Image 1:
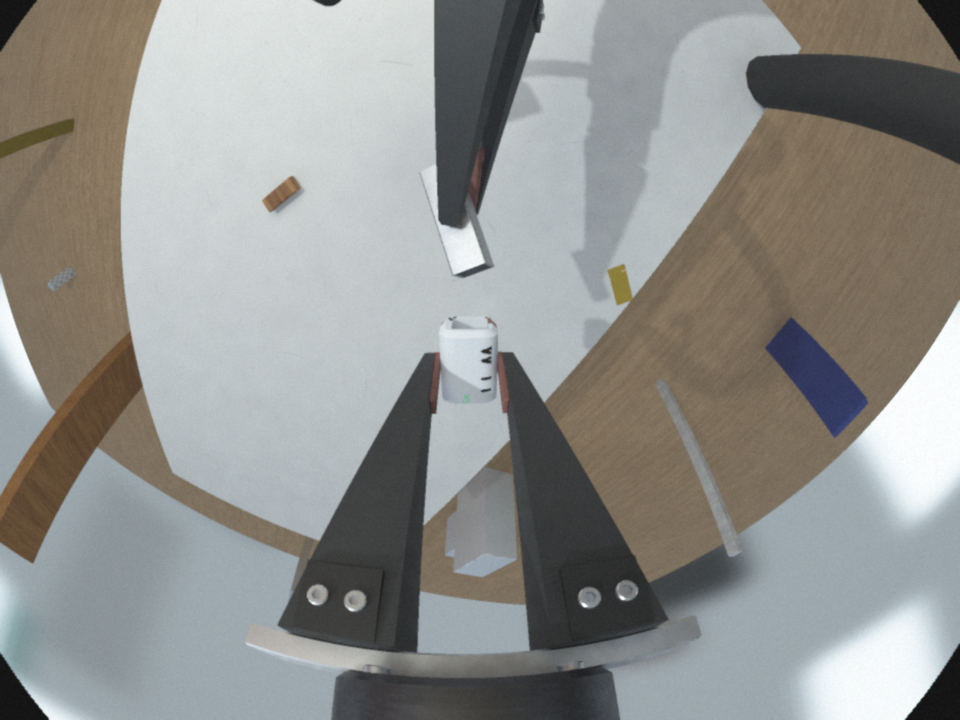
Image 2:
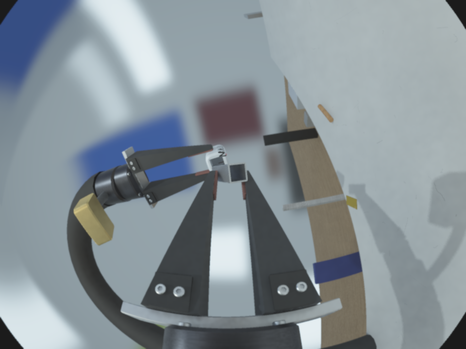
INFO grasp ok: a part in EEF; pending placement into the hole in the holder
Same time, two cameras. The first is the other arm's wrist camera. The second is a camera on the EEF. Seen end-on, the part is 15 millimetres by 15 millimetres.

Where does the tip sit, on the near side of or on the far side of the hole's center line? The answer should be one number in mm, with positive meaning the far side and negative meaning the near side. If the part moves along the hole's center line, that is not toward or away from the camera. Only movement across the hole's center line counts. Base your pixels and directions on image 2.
+1.7
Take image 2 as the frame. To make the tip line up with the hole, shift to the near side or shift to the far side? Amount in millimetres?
Near side, 1.7 mm
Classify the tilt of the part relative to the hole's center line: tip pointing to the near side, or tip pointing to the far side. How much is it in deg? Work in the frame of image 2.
Far side, 21°
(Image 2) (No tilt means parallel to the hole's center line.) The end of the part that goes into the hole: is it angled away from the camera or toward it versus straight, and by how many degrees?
Away from the camera, 21°
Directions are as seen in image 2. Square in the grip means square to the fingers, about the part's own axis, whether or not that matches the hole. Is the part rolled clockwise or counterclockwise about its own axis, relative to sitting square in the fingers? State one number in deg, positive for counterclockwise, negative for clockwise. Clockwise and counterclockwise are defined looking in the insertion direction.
+6
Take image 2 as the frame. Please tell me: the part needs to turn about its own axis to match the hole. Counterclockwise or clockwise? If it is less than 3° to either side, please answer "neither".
Counterclockwise
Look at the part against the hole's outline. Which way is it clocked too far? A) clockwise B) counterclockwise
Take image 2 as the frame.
A
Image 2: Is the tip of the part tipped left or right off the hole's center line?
Left
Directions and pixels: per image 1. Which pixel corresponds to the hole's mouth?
(470, 323)
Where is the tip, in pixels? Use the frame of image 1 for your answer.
(474, 270)
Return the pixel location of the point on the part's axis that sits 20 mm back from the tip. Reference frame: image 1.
(459, 227)
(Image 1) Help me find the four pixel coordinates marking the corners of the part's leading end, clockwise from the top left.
(451, 275), (486, 262), (495, 266), (463, 278)
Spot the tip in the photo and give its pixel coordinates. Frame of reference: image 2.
(219, 172)
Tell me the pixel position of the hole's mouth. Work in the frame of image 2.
(217, 163)
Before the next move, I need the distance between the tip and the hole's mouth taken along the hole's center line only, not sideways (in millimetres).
22.5 mm
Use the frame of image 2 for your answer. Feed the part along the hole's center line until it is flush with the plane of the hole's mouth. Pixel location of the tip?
(218, 165)
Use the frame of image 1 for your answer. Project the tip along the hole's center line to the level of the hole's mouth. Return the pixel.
(474, 323)
